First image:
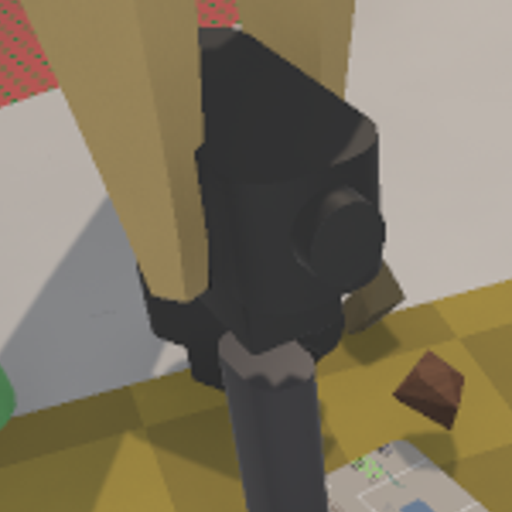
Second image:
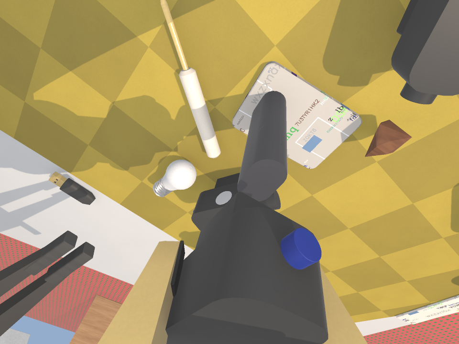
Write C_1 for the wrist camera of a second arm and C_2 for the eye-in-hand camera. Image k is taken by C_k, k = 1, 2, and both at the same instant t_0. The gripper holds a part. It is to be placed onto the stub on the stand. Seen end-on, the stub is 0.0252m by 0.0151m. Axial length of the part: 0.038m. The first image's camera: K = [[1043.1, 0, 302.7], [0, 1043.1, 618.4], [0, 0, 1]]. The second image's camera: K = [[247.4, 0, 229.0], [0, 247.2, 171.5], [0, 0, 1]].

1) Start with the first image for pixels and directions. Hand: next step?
Turn the part 3 degrees counterclockwise, as seen from its tail end. Move the part 1 mm left and 8 mm to the far side. Then push it straight on.
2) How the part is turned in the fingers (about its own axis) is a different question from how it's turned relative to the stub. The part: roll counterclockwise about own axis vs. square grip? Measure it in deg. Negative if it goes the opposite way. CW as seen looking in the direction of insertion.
-30
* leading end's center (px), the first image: (262, 300)
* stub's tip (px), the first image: (265, 355)
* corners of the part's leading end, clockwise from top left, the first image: (183, 282), (270, 248), (346, 319), (253, 358)
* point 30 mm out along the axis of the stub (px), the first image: (247, 223)
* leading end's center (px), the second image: (239, 224)
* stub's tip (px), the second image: (261, 182)
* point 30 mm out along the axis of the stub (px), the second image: (254, 244)
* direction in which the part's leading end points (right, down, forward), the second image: [0.17, -0.64, 0.75]
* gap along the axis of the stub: 19 mm
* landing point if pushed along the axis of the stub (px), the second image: (245, 189)
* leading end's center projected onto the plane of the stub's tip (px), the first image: (272, 379)
